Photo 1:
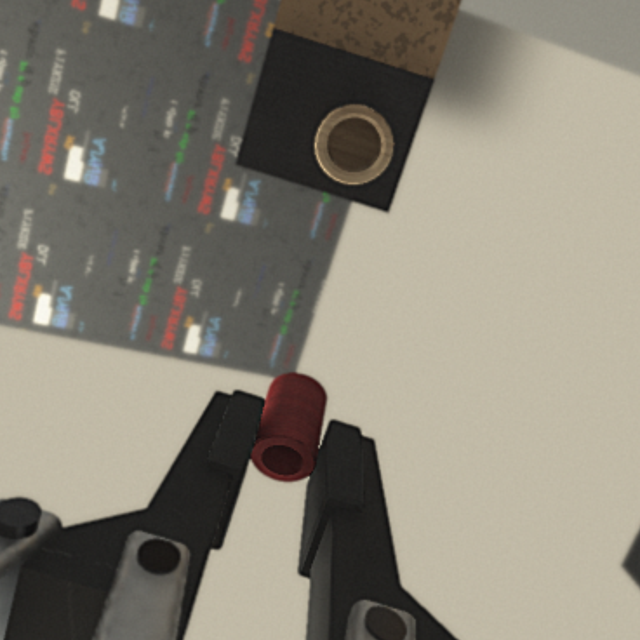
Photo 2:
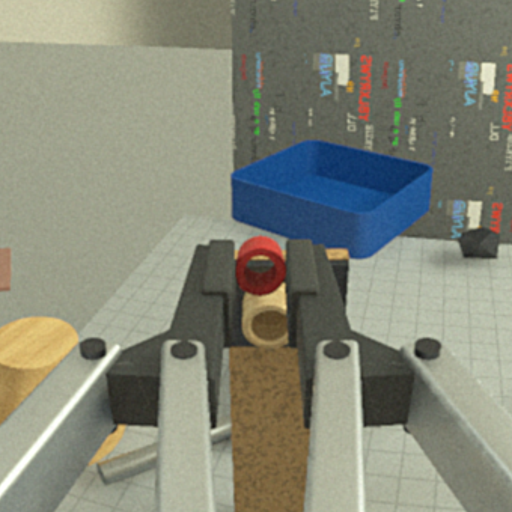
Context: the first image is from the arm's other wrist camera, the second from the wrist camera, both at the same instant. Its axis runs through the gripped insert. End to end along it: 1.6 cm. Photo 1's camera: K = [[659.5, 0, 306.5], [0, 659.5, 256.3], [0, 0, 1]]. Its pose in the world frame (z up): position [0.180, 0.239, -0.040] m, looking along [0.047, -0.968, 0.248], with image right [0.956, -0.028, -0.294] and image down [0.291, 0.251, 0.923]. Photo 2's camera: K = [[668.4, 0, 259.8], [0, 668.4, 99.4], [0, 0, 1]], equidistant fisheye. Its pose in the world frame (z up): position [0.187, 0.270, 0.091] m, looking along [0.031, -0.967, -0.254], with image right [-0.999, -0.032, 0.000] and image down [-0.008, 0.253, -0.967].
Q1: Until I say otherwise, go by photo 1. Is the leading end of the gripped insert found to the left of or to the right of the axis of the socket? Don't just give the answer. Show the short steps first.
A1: Leading end at (297, 395), socket at (354, 145)
Gap along the axis ≈ 35.6 mm
Pushed straight in, it lands at (308, 329)
Its miss has a component of 44.0 px to the left
Scale that way ≈ 4.36 px/mm
Offset = 44.0 / 4.36 = 10.1 mm
Answer: Left
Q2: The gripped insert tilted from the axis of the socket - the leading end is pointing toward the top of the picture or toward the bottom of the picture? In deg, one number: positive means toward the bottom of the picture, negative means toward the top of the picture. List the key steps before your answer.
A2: Leading end at (297, 395)
10 mm back along its center line: (288, 435)
If it were straight, that would be at (293, 421)
The difference has a component of 15.1 px toward the bottom of the picture
At about 5.28 px/mm, that's 15.1 / 5.28 = 2.9 mm
Its tail end leans asin(2.9 / 10) = 17° that way, so its leading end points toward the top of the picture
Answer: -17
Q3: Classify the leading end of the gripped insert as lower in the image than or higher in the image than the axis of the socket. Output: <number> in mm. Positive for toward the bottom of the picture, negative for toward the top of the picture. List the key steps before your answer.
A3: Leading end at (297, 395), socket at (354, 145)
Gap along the axis ≈ 35.6 mm
Pushed straight in, it lands at (308, 329)
Its miss has a component of 183.9 px toward the bottom of the picture
Scale that way ≈ 4.25 px/mm
Offset = 183.9 / 4.25 = 43.3 mm
Answer: 43.3
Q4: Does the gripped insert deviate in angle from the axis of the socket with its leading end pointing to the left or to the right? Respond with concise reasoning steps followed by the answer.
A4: Leading end at (297, 395)
10 mm back along its center line: (288, 435)
If it were straight, that would be at (293, 421)
The difference has a component of 5.4 px to the left
At about 5.8 px/mm, that's 5.4 / 5.8 = 0.9 mm
Its tail end leans asin(0.9 / 10) = 5° that way, so its leading end points to the right
Answer: Right
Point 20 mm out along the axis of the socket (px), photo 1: (355, 153)
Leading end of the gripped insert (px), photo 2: (260, 258)
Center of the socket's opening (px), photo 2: (269, 327)
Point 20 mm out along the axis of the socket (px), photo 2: (270, 365)
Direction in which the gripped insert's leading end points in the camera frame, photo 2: [0.00, 0.05, 1.00]
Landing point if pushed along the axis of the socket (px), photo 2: (260, 200)
